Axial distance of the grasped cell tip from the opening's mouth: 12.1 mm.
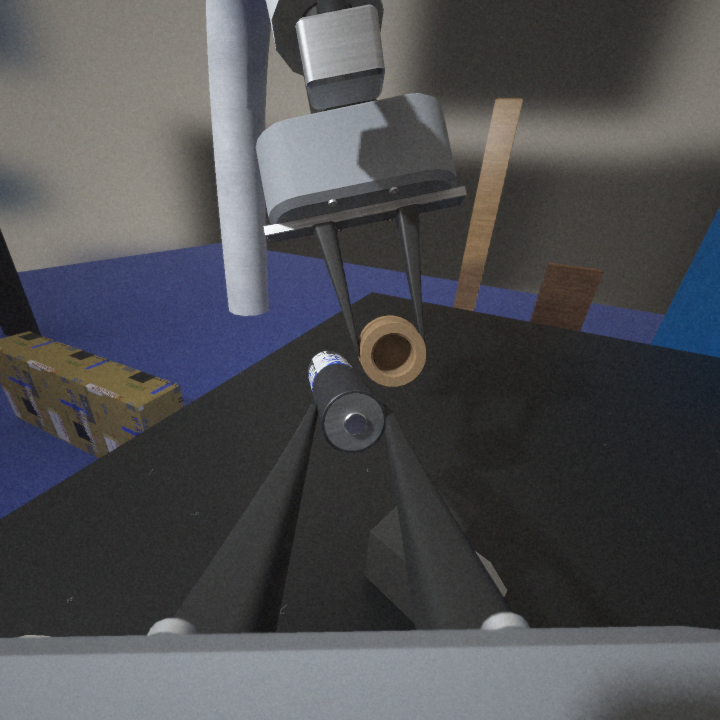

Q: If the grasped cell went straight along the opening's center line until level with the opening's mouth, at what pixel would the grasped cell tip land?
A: (330, 365)
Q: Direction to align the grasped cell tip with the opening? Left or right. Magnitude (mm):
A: 34.4 mm right
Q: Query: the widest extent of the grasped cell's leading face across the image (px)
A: 41
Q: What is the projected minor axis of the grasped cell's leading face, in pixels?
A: 39
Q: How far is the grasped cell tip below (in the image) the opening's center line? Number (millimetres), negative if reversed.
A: 5.5
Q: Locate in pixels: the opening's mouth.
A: (393, 355)
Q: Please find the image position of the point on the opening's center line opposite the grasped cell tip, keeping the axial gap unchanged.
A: (396, 360)
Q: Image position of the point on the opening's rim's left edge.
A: (373, 355)
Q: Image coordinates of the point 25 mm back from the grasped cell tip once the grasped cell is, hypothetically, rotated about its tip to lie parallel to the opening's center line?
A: (324, 384)
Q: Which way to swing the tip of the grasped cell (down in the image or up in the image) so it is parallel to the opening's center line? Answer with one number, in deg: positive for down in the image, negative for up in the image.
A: -0.5
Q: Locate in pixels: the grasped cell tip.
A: (328, 371)
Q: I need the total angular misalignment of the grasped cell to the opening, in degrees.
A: 10.9
